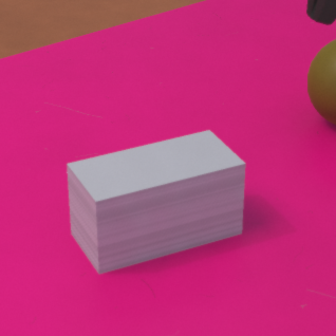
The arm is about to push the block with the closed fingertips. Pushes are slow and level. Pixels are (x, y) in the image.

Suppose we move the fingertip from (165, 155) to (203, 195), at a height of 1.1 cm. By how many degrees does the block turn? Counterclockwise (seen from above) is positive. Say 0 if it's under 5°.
-25
